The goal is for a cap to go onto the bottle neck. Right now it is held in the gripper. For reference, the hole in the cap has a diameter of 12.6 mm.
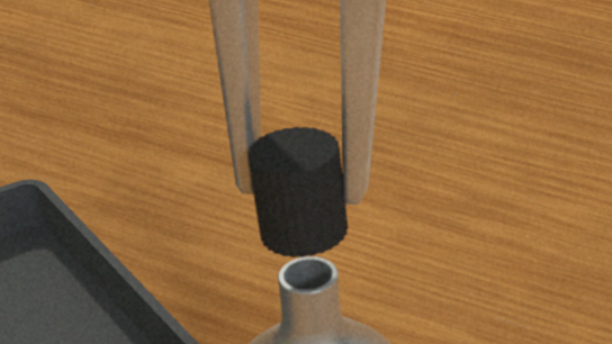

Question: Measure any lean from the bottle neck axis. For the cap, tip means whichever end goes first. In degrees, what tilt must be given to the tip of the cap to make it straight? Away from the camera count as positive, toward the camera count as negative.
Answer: +2°
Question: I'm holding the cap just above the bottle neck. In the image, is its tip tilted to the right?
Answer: Yes
